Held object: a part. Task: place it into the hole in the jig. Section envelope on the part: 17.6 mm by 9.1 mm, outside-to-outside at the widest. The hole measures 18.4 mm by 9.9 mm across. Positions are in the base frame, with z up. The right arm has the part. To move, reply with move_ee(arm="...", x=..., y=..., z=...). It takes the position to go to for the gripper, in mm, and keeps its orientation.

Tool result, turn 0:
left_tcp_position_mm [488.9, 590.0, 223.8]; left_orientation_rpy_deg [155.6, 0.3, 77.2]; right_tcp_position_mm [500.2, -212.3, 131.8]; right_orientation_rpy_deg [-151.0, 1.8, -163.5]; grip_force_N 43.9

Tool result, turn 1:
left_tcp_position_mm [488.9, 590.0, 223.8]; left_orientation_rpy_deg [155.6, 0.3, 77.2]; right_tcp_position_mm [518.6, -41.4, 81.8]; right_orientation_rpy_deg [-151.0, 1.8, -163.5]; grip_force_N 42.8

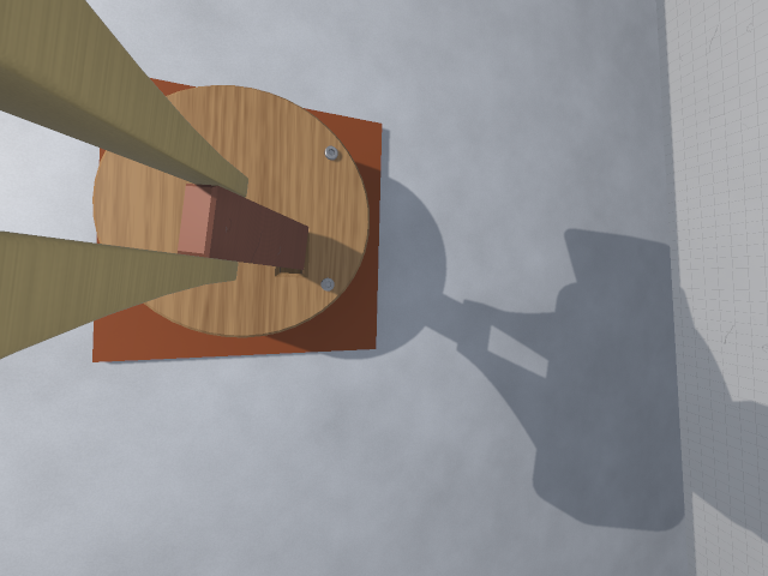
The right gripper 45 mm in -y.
move_ee(arm="right", x=518.6, y=-86.4, z=81.8)
